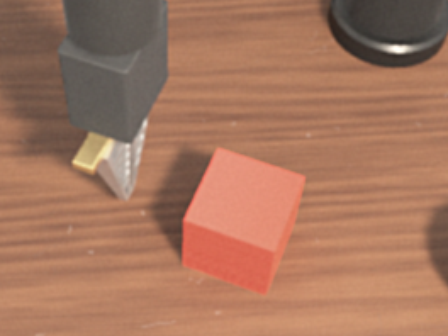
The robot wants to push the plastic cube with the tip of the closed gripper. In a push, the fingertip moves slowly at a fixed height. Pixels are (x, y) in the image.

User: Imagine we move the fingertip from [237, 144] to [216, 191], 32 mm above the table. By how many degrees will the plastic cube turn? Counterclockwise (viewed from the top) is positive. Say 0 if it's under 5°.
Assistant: 28
